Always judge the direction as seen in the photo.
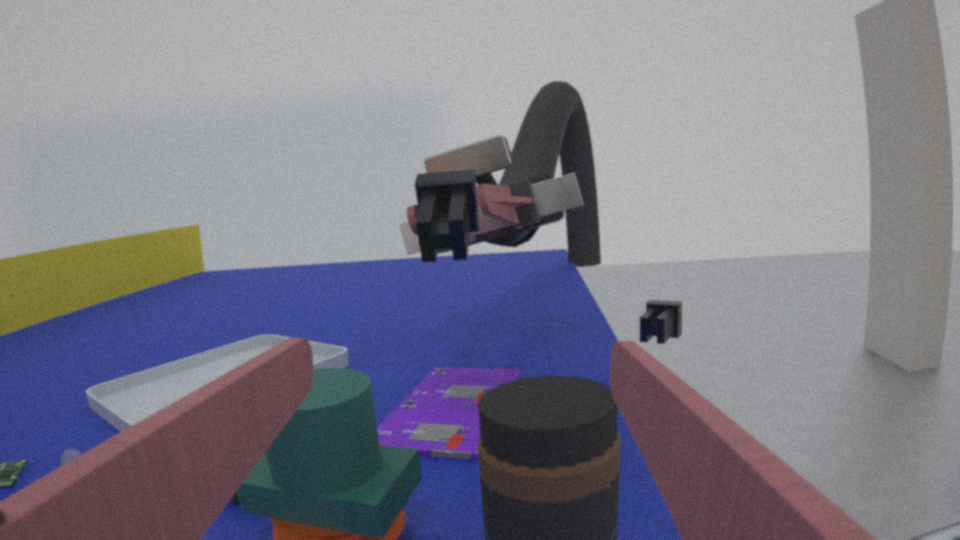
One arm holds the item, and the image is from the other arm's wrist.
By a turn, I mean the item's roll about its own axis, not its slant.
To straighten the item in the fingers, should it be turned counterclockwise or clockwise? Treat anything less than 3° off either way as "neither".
counterclockwise
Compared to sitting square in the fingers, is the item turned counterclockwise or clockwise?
clockwise
